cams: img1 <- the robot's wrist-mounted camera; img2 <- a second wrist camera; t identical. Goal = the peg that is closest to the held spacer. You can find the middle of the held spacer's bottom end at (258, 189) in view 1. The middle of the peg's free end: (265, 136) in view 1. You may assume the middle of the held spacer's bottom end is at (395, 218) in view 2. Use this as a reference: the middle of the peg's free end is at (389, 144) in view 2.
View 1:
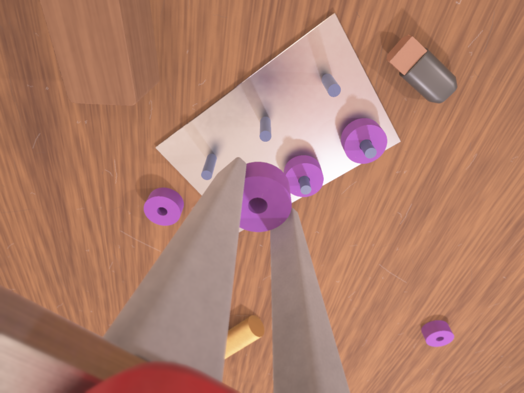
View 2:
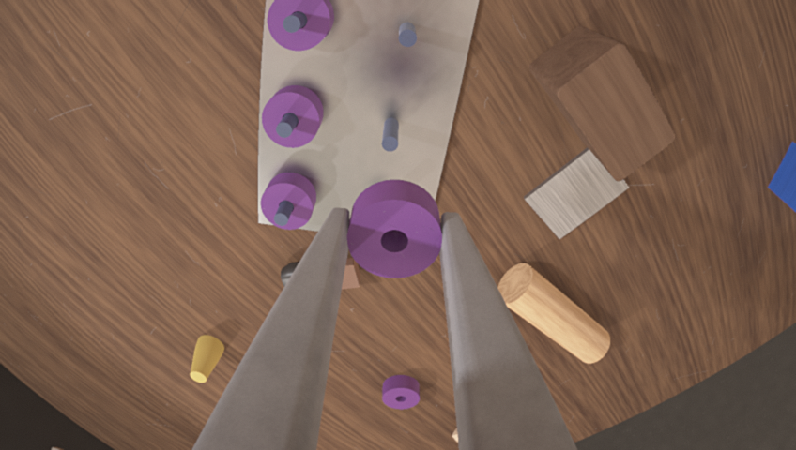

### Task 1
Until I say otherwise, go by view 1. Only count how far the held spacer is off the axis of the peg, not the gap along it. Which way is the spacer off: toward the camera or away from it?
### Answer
Toward the camera, 1.7 mm.

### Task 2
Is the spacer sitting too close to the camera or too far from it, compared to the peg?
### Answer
Too close
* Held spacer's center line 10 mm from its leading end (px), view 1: (257, 201)
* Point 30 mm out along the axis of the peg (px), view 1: (265, 157)
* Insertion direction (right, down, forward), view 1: [0.01, -0.55, 0.83]
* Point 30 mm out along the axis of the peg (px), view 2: (387, 172)
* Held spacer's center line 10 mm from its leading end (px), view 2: (394, 235)
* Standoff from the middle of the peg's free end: 67.3 mm
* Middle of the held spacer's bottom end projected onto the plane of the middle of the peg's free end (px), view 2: (397, 141)
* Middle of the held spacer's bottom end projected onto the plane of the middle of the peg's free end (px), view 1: (260, 133)

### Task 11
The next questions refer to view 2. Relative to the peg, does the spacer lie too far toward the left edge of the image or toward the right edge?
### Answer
It lies too far toward the right edge.

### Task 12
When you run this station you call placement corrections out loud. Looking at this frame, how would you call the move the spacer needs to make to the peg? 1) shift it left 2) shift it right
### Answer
1
